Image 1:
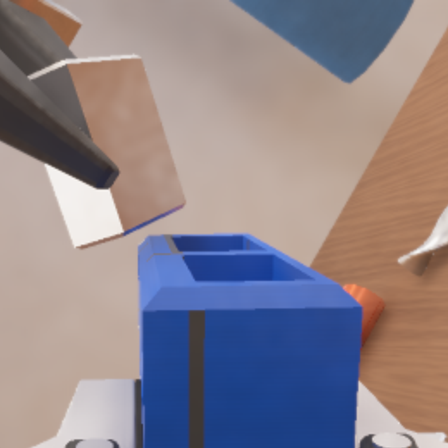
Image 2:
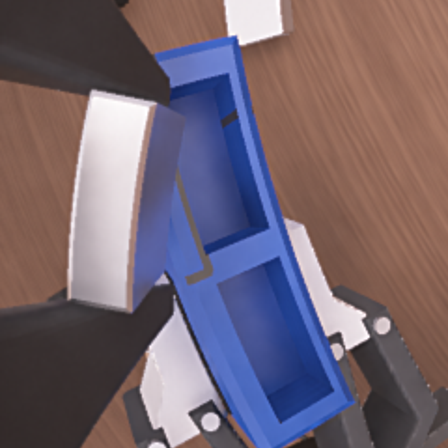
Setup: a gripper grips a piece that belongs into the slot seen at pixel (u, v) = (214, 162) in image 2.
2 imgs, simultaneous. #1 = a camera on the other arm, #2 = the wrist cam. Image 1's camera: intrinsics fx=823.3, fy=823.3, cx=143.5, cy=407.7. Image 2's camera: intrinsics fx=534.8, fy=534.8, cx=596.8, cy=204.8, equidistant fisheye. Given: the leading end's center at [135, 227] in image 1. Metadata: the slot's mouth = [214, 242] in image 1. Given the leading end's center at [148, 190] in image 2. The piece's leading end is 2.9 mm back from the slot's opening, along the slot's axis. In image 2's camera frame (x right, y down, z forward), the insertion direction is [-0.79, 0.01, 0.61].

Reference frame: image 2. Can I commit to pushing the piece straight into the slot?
Not yet. Swing the piece's rear end 16.8° right and 5.5° up in the image, pivoting on its leading end. Roll it 27.2° counterclockwise, as seen from its rear end. Shift the piece 1.3 cm right and 0.5 cm up in the image. Then slide it straight in.
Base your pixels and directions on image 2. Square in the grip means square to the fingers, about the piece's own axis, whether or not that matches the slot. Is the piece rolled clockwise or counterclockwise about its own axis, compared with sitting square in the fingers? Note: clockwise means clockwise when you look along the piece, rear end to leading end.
Clockwise
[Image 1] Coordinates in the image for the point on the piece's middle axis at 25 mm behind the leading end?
[86, 80]
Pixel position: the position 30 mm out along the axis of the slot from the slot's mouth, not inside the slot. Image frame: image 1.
[215, 57]
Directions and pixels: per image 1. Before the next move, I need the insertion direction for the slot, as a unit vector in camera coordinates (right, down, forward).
[0.02, 0.96, 0.28]
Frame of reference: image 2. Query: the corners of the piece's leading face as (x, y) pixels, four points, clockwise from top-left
[140, 113], [182, 121], [162, 265], [121, 258]
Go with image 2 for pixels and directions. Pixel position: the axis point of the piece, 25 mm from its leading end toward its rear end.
[109, 202]
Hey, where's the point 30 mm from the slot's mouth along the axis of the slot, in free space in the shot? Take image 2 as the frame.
[255, 144]
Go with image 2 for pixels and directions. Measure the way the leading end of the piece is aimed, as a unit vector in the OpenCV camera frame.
[-0.57, -0.09, 0.81]
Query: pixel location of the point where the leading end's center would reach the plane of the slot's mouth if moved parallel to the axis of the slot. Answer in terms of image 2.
[147, 190]
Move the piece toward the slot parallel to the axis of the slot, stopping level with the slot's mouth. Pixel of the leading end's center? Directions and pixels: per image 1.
[135, 244]
